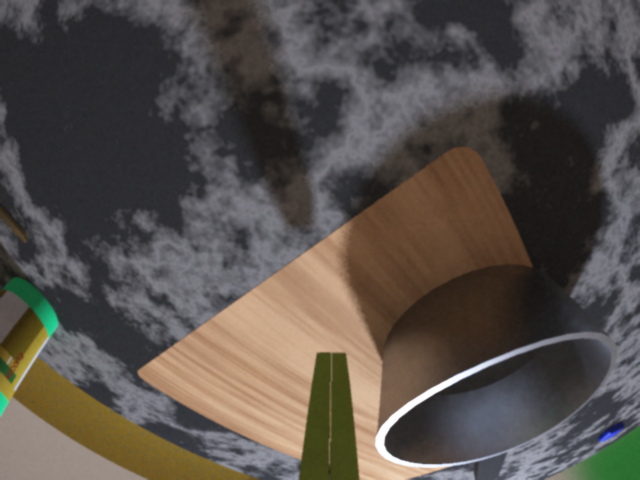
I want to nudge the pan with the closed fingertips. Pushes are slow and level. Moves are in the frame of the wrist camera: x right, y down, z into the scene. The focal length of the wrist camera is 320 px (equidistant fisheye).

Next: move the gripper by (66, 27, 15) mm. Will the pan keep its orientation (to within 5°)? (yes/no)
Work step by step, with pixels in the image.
The push goes from (331, 361) to (461, 392).
In the image, it goes mostly right.
The center of mass is at (486, 375). Projected to the push's height, it's at (494, 398).
The push's line passes through the center of mass.
Pushing right, through the center of mass, slides it with almost no turn.
Answer: yes
